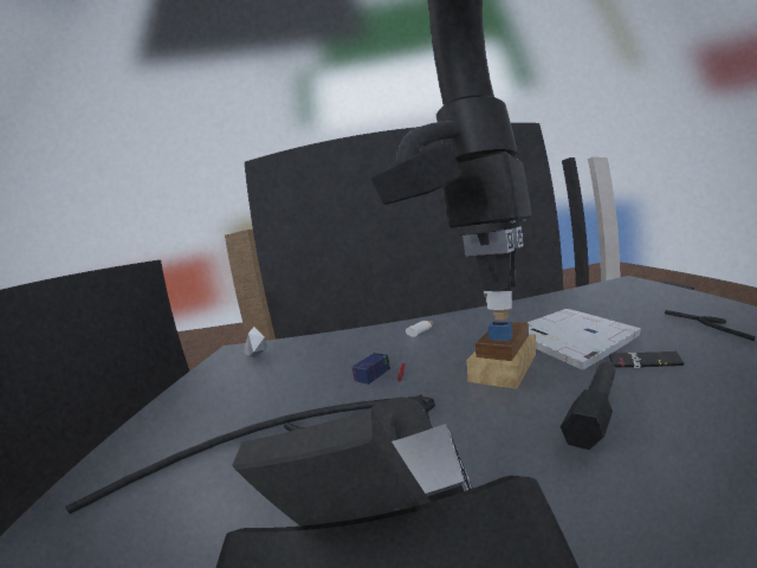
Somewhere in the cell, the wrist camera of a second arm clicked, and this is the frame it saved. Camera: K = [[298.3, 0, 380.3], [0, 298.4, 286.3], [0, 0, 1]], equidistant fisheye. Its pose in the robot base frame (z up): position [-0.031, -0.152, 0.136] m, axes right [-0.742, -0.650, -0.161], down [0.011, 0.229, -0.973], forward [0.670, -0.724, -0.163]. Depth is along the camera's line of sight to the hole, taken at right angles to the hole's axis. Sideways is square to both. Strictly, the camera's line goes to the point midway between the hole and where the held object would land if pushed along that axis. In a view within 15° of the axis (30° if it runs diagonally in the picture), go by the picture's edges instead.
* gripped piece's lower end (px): (500,318)
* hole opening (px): (500,323)
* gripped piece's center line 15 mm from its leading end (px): (499,301)
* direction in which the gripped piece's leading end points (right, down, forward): [0.16, 0.97, 0.16]
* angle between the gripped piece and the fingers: 0 degrees
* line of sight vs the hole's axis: 71 degrees
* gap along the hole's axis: 4.1 mm
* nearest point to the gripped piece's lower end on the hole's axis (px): (499,319)
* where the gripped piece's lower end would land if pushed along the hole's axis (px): (500,323)
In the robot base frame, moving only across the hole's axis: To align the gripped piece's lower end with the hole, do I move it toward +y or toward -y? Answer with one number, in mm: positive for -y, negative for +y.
-2.0
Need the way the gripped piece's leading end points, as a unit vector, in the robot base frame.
[0.00, 0.00, -1.00]
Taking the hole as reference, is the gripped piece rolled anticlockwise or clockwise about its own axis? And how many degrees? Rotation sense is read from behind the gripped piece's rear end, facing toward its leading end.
Hard to tell from this view: probably between 25 degrees clockwise and 13 degrees anticlockwise. I'd look again from closer, or from another side.
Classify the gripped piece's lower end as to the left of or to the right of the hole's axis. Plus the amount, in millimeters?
0.7 mm right
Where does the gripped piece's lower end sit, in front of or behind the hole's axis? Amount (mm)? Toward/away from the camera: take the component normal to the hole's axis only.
Unclear from this view: somewhere between 0.0 mm and 13.0 mm behind. I'd look again from closer, or from another side.
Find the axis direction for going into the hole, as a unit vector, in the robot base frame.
[0.00, 0.00, -1.00]
